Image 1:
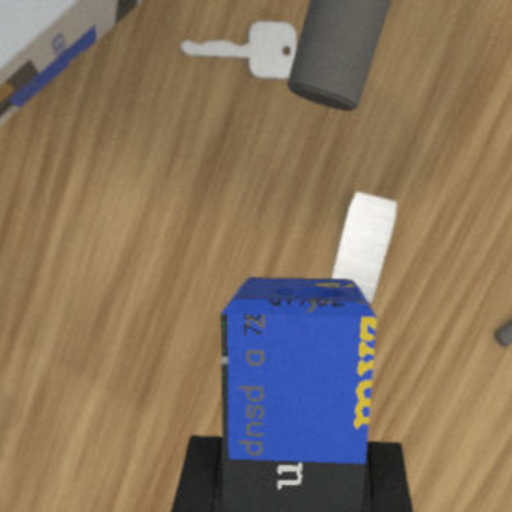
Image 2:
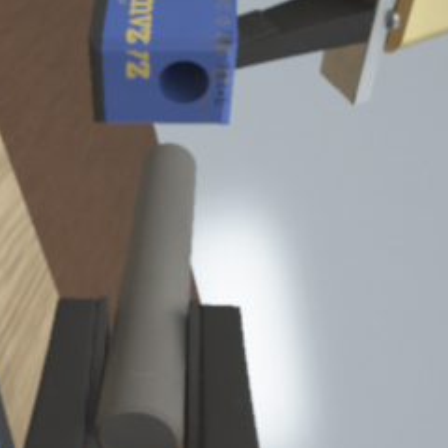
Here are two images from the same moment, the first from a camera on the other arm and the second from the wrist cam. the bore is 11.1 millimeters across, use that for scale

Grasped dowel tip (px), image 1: [321, 99]
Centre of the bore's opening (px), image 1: [309, 292]
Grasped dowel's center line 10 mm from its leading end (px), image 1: [343, 22]
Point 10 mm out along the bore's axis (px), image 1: [312, 225]
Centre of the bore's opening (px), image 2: [183, 82]
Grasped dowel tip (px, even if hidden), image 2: [168, 167]
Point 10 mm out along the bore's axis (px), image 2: [181, 112]
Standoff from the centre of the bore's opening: 27.1 mm
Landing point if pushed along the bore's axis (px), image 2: [174, 80]
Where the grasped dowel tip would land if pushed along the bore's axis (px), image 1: [313, 290]
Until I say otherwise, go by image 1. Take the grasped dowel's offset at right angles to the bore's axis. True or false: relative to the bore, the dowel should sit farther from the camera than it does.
False
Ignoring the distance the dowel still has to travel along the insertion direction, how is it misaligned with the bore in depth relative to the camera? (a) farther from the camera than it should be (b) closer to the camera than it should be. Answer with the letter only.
a
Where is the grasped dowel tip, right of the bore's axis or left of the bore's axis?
Right
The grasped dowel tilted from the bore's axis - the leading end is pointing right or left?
Left
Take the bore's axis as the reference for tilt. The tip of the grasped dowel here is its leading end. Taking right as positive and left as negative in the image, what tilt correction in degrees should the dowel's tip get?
16°
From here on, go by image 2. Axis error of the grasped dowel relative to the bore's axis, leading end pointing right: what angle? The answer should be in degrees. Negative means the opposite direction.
+1
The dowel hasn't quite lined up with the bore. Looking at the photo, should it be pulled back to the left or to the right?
It should be pulled back to the right.
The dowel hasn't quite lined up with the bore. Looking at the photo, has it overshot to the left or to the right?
It has overshot to the left.
